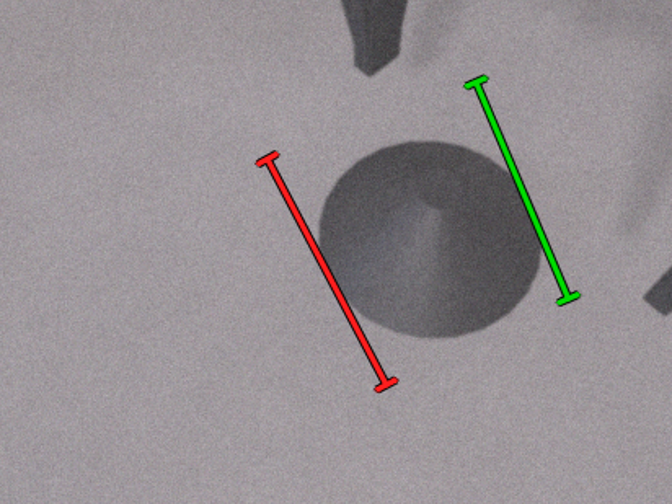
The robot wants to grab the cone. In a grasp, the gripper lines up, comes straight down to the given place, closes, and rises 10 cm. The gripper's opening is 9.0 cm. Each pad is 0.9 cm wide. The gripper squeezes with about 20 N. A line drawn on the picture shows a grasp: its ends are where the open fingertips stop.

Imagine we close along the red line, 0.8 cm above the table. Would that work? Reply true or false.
false
